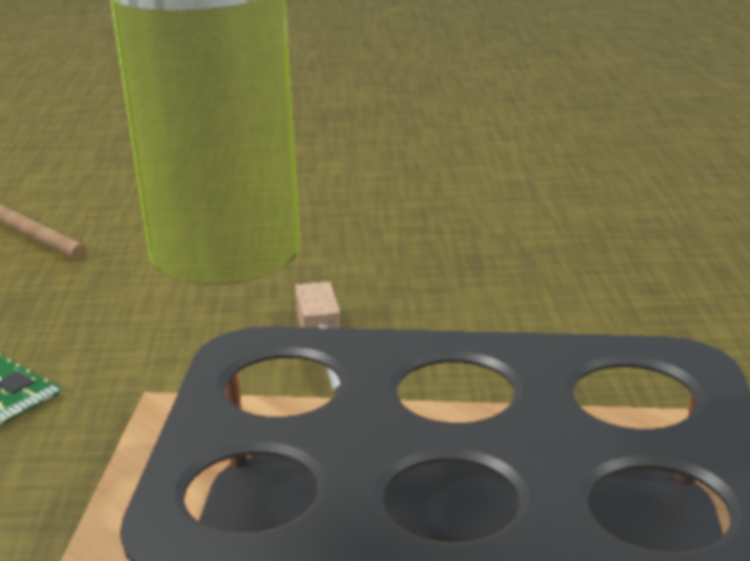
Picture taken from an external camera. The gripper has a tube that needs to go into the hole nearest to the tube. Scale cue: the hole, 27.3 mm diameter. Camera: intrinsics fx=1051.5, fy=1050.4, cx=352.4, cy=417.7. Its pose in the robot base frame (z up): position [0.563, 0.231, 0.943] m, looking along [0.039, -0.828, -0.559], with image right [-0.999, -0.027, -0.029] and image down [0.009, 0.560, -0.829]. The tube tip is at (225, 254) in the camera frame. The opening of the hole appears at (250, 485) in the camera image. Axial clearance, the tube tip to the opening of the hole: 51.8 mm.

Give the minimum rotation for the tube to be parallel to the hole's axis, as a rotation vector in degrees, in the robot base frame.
[0, 0, 0]

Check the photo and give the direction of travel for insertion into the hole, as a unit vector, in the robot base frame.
[0.00, 0.00, -1.00]

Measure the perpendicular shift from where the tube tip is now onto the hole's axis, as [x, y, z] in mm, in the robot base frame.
[0.0, -0.3, 0.0]
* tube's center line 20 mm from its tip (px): (214, 144)
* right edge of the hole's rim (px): (316, 478)
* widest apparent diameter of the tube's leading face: 135 px
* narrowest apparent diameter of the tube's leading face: 57 px
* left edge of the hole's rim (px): (183, 493)
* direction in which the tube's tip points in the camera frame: [0.03, 0.83, 0.56]
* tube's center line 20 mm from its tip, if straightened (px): (214, 144)
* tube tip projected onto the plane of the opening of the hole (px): (250, 486)
